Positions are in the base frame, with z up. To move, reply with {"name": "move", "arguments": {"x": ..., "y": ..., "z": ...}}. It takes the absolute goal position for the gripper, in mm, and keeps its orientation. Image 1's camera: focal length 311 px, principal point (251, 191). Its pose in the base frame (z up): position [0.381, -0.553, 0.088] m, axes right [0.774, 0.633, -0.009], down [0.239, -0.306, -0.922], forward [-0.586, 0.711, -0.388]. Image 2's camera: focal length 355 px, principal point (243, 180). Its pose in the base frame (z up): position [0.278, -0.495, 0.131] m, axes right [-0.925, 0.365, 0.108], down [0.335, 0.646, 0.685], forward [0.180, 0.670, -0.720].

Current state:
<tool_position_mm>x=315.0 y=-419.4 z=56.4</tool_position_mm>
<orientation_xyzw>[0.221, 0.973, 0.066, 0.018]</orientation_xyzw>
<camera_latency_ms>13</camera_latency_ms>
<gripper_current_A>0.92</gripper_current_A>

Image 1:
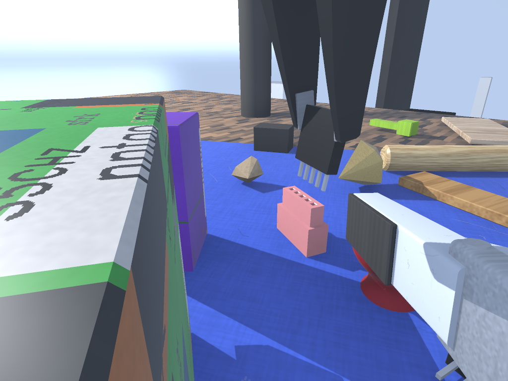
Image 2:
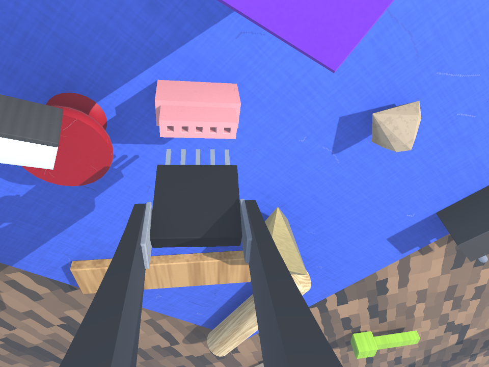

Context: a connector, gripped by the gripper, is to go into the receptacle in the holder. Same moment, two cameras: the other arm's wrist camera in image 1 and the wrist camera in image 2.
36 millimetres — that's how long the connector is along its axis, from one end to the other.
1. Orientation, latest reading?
[0.221, 0.973, 0.066, 0.018]
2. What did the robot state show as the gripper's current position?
x=315.0 y=-419.4 z=56.4
